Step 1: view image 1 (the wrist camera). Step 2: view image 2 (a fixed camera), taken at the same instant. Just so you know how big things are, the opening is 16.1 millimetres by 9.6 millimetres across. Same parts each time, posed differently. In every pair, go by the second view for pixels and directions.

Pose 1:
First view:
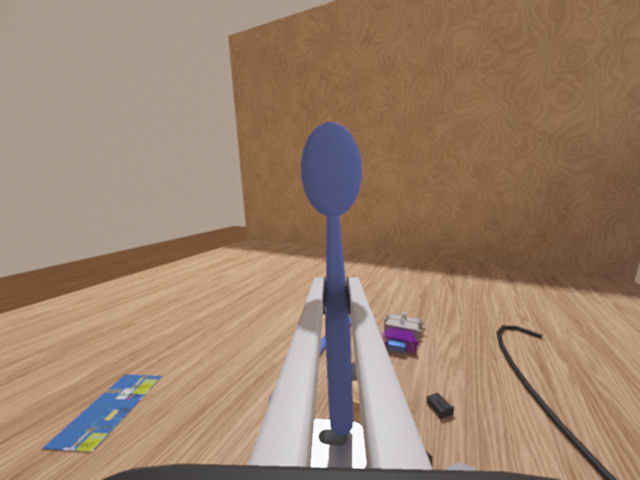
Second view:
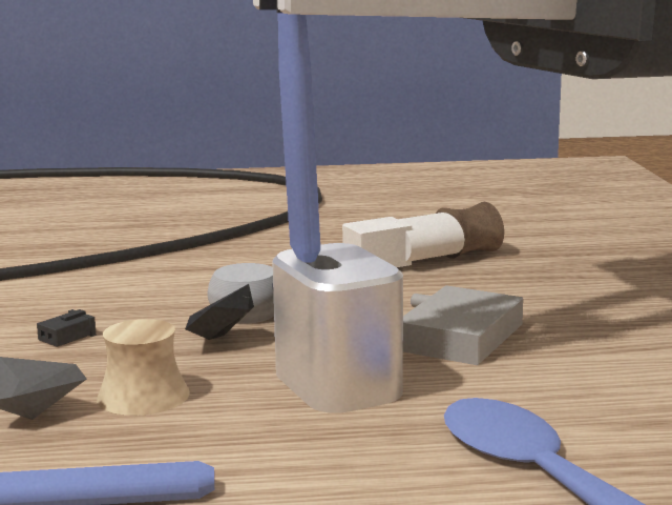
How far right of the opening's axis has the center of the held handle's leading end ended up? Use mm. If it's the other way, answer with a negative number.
-5.0
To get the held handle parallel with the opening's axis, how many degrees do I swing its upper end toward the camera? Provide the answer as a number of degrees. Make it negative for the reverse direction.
-3
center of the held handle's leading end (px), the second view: [306, 258]
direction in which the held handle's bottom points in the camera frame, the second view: [0.05, 0.94, 0.34]

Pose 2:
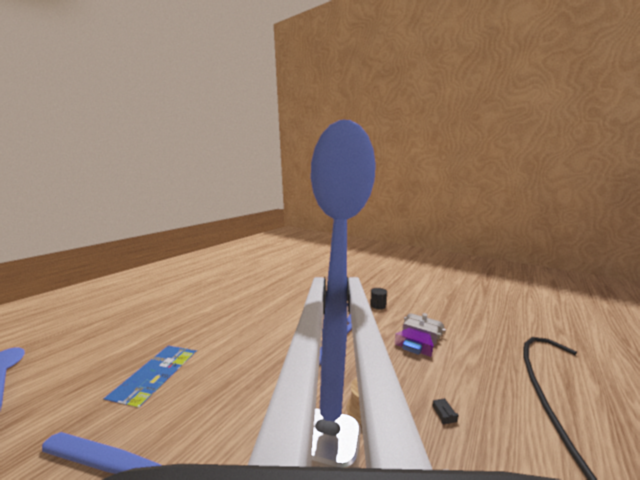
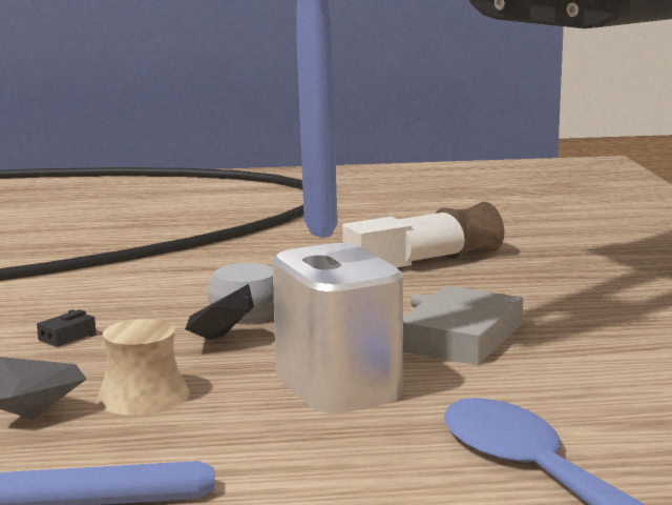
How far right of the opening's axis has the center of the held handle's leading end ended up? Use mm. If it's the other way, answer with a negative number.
-0.1
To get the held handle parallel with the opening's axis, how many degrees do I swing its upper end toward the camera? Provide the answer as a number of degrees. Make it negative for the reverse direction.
2
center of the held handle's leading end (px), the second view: [321, 234]
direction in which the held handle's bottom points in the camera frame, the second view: [0.03, 0.97, 0.25]

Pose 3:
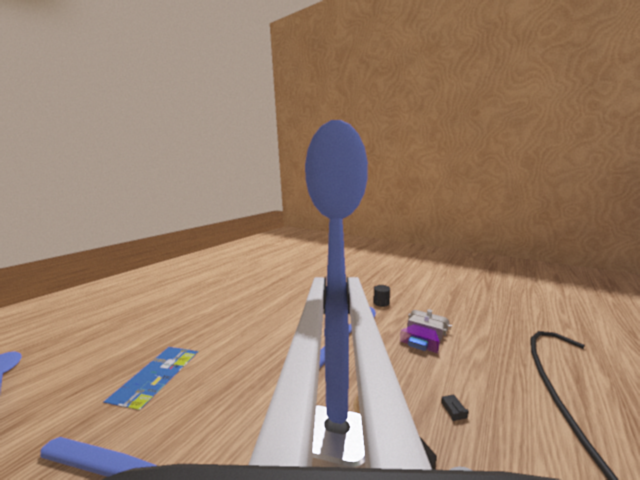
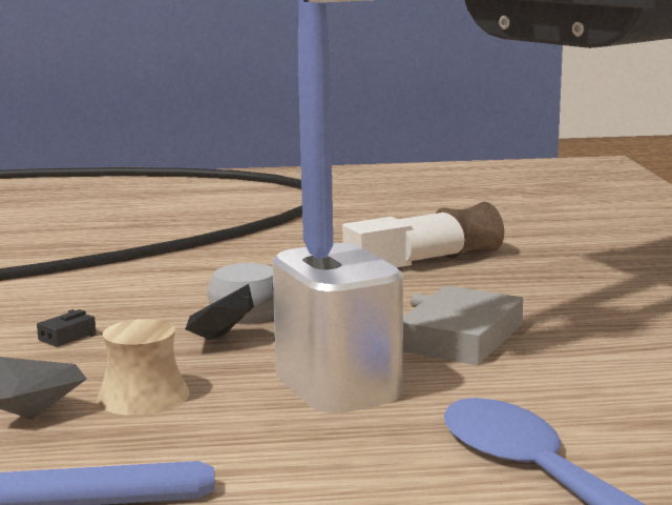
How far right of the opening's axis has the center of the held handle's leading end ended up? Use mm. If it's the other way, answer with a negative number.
-1.1
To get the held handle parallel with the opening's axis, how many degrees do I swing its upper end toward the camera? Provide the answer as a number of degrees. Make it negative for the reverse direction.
0
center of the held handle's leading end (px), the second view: [318, 254]
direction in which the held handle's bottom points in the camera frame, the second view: [0.02, 0.96, 0.28]

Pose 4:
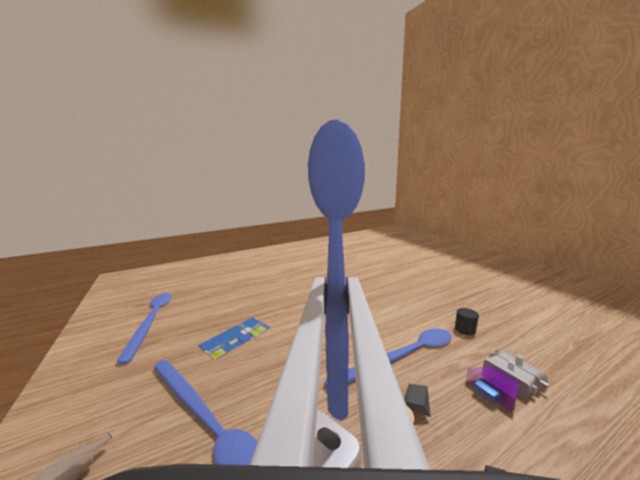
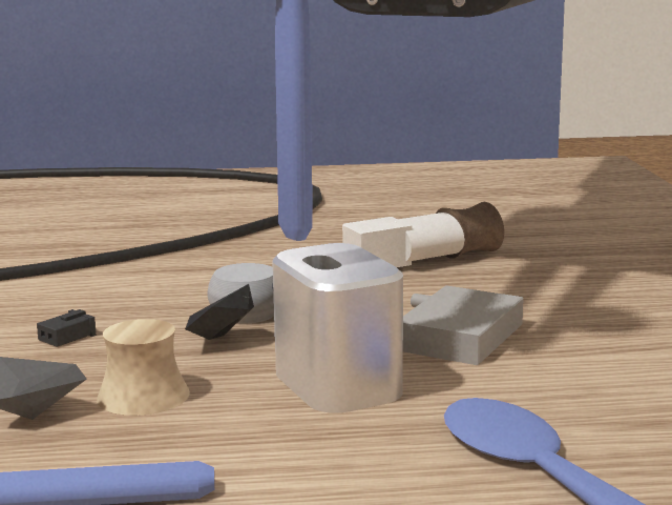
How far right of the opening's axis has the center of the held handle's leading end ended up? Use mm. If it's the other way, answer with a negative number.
-8.0
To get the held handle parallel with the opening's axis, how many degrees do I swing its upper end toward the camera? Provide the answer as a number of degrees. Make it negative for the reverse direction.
1
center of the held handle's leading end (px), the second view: [295, 237]
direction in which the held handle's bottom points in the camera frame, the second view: [0.01, 0.96, 0.27]

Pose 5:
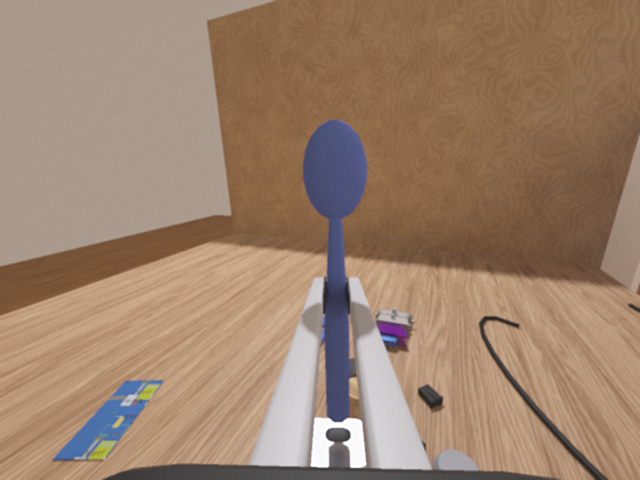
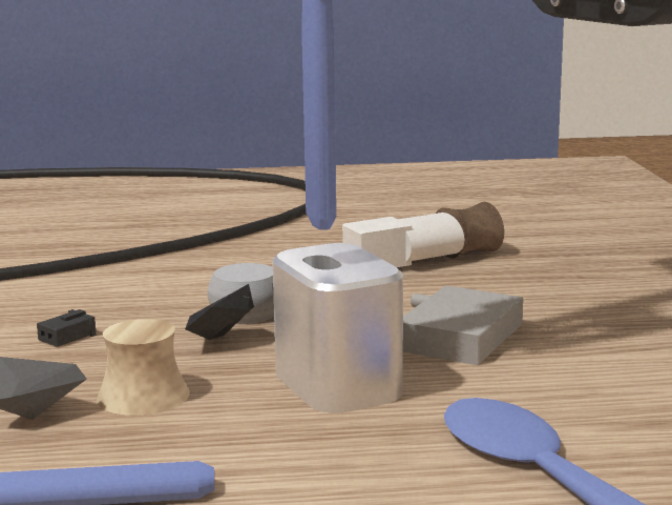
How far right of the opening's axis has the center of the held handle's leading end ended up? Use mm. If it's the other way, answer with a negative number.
0.0
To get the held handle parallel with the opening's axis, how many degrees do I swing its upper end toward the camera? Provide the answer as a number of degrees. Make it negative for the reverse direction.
0
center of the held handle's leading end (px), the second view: [321, 226]
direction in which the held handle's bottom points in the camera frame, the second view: [0.01, 0.96, 0.29]
